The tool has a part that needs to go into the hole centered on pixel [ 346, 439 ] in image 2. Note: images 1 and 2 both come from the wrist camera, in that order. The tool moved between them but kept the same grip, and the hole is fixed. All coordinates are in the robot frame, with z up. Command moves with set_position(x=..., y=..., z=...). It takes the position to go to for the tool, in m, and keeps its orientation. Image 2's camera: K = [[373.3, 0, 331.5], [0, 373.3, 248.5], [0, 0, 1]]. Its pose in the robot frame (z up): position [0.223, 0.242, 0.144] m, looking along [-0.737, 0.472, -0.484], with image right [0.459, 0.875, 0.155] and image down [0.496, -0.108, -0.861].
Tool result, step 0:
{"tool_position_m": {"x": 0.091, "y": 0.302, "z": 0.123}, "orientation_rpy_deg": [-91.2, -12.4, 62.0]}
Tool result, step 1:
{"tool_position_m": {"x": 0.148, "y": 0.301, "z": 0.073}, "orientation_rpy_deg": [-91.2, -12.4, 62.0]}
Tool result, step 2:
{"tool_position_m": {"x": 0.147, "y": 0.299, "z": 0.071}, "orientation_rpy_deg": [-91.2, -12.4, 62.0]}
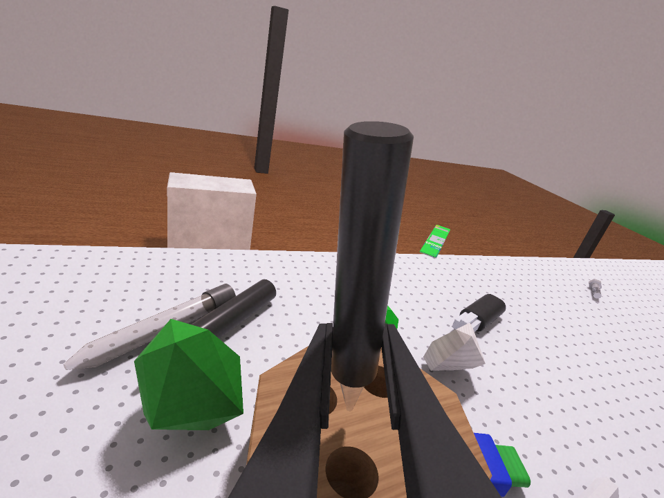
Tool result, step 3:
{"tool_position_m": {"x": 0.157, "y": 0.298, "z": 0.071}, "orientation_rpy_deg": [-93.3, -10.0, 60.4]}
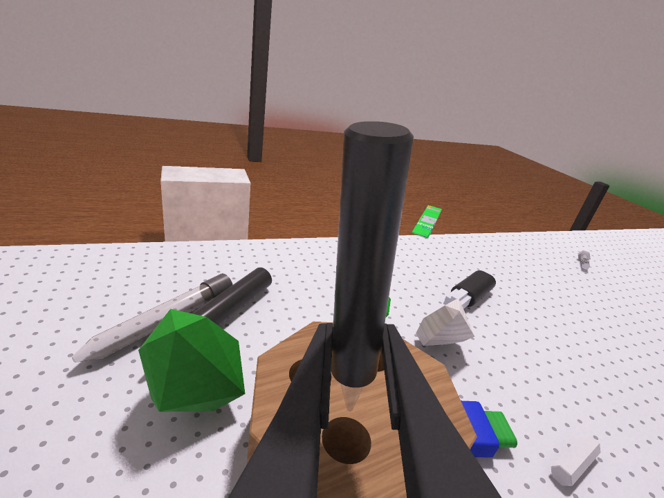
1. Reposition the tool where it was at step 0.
set_position(x=0.091, y=0.302, z=0.123)
